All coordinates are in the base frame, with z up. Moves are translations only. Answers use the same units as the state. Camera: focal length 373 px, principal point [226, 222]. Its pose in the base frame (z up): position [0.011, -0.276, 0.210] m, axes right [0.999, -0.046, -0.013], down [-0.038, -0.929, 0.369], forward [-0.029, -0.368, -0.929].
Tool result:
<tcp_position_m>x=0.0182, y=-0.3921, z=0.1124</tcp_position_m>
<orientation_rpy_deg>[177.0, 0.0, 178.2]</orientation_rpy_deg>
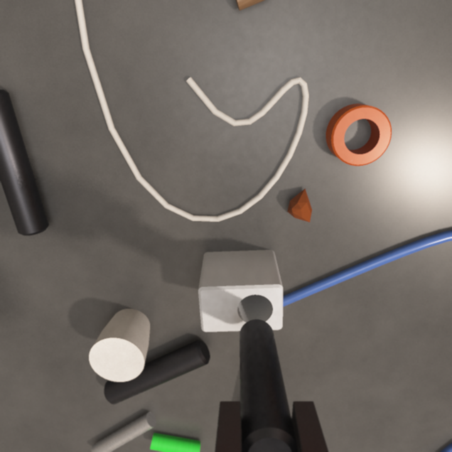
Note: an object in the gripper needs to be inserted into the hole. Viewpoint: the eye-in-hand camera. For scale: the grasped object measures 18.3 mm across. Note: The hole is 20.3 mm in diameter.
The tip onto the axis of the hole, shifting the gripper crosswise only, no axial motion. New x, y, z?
x=0.0186, y=-0.3875, z=0.1124
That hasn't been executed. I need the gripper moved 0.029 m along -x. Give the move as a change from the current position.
x=-0.0290, y=0.0000, z=0.0000
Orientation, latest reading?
[177.0, 0.0, 178.2]
